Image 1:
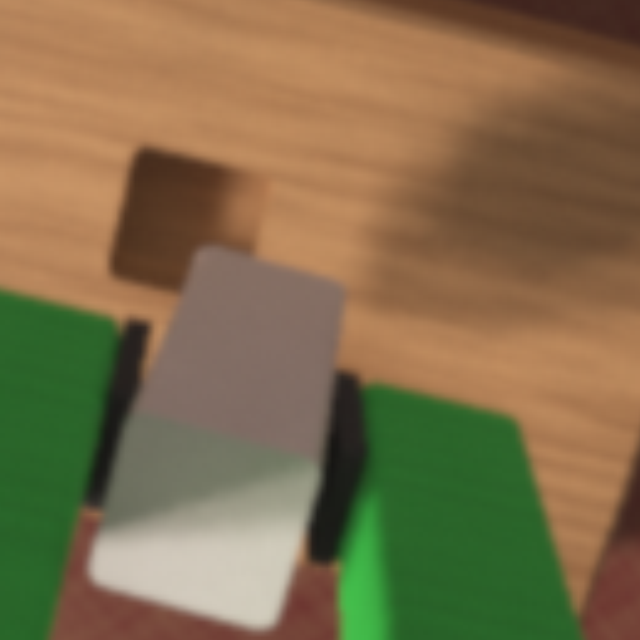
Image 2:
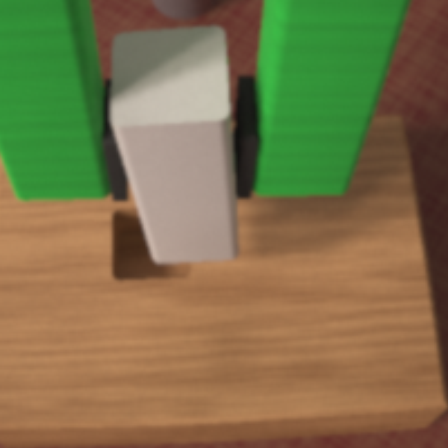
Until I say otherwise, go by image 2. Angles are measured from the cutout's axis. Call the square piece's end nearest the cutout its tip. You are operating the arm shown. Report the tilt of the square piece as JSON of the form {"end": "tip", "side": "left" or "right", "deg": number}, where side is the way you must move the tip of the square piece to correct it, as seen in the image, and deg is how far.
{"end": "tip", "side": "left", "deg": 3.0}
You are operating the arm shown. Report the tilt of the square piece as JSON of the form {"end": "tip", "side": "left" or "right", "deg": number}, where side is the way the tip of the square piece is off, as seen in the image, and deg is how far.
{"end": "tip", "side": "right", "deg": 3.0}
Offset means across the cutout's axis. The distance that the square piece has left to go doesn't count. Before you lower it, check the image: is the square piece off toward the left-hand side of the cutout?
No
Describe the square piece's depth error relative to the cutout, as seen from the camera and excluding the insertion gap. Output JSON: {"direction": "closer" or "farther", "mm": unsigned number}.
{"direction": "closer", "mm": 4.1}
